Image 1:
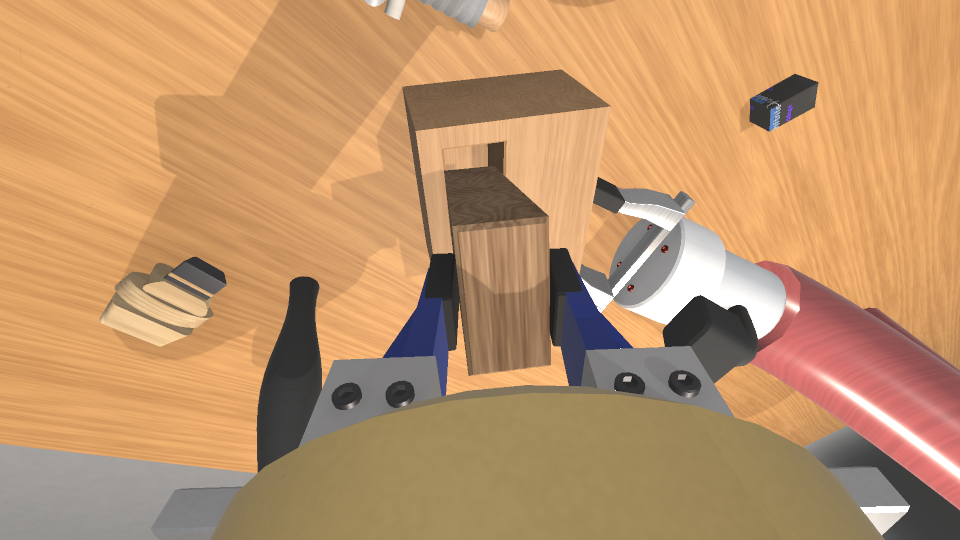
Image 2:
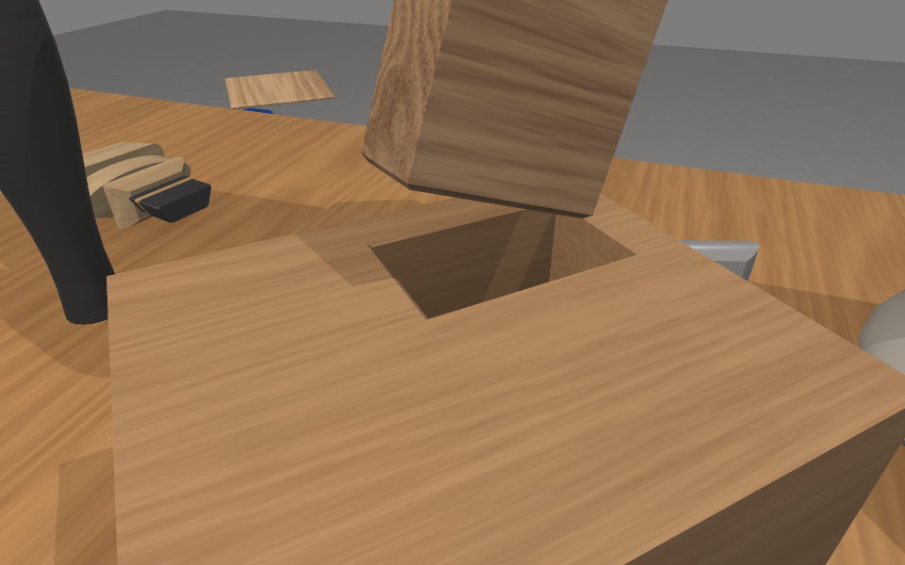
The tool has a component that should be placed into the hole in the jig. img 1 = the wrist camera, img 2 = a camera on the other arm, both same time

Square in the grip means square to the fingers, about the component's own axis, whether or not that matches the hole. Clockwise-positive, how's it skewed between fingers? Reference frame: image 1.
-2°
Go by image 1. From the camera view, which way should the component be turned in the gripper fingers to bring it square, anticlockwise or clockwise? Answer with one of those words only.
clockwise
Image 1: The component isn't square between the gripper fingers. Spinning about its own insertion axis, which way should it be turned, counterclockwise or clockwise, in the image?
clockwise
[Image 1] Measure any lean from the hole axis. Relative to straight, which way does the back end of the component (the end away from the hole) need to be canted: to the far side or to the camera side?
Far side
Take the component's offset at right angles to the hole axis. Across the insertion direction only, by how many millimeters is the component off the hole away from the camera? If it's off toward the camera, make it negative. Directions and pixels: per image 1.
+2.1 mm
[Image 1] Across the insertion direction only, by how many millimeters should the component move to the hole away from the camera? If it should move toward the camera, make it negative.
-2.1 mm
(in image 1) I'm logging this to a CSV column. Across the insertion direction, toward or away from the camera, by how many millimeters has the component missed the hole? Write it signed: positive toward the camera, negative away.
-2.1
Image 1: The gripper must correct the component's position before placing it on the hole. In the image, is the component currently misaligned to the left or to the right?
To the left
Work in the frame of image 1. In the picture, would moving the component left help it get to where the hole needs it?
No
